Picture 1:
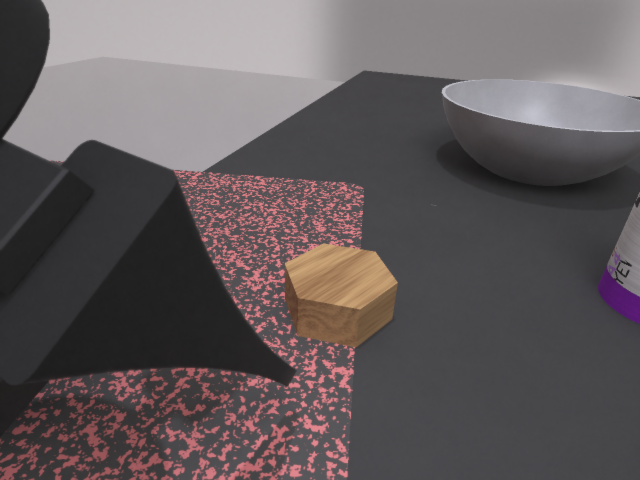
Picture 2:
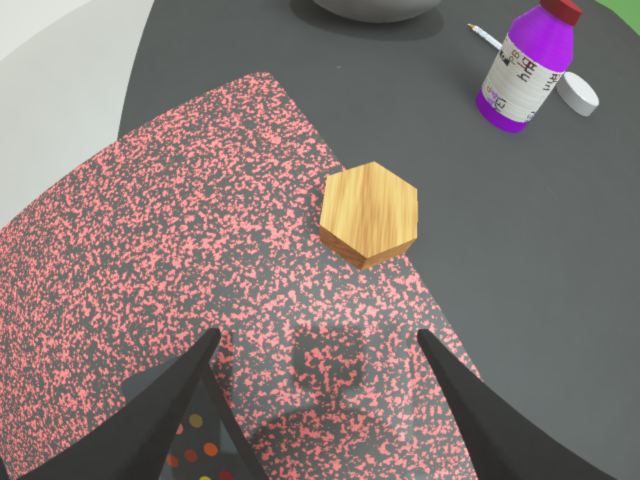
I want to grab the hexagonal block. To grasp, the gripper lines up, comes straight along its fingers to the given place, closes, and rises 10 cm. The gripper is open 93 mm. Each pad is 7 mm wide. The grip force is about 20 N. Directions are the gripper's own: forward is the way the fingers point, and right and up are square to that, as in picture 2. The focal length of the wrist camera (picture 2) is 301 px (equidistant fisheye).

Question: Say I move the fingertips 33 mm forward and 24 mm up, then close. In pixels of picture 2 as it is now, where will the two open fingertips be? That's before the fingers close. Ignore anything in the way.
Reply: [233, 264] and [403, 265]

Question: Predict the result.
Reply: A finger catches its edge, and pushes it aside.

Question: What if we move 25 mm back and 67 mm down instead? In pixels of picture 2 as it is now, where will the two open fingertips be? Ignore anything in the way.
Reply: [230, 459] and [406, 460]

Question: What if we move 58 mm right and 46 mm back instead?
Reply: [353, 407] and [566, 371]

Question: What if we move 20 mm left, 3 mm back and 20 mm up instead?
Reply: [173, 294] and [381, 299]

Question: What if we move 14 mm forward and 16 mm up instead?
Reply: [224, 291] and [413, 292]

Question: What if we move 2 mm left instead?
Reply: [216, 333] and [412, 334]
